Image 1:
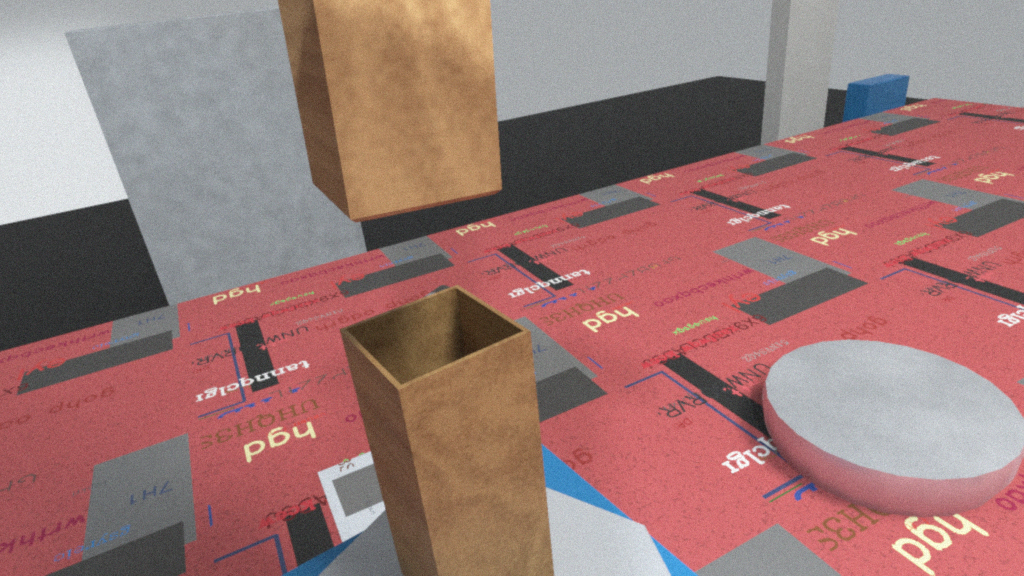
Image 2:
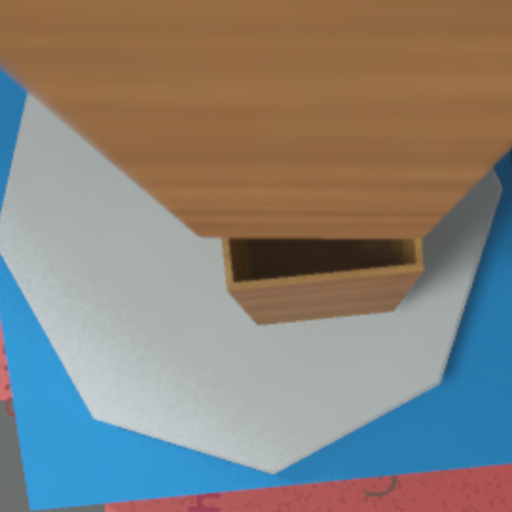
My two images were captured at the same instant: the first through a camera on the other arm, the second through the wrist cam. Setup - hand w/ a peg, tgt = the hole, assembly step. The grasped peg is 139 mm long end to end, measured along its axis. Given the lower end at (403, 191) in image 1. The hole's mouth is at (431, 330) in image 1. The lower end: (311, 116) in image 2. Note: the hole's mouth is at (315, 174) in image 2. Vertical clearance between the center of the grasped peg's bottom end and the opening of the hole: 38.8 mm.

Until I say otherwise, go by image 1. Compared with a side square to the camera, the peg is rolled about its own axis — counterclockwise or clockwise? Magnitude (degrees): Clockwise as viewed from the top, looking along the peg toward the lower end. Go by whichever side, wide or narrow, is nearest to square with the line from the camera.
counterclockwise, 18 degrees
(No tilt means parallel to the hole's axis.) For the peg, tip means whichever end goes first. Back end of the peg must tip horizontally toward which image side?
Left
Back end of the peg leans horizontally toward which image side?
Right
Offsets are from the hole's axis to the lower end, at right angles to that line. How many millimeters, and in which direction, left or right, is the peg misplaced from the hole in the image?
0.8 mm, left
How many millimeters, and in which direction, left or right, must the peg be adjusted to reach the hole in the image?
0.8 mm, right
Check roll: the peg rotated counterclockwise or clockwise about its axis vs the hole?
clockwise
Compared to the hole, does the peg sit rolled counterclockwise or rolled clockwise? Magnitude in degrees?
clockwise, 6 degrees
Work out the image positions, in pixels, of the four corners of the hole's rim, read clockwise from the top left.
(345, 329), (455, 287), (523, 330), (401, 384)
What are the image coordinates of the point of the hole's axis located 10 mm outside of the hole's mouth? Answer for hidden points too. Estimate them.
(426, 296)
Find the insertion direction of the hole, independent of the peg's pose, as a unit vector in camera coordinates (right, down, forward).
[0.10, 0.89, 0.45]
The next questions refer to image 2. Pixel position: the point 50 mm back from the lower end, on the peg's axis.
(307, 27)
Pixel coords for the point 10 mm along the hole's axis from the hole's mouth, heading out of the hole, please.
(314, 163)
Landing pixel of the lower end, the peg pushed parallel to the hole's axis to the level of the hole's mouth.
(314, 169)
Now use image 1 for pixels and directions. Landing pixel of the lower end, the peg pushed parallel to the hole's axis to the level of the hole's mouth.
(429, 331)
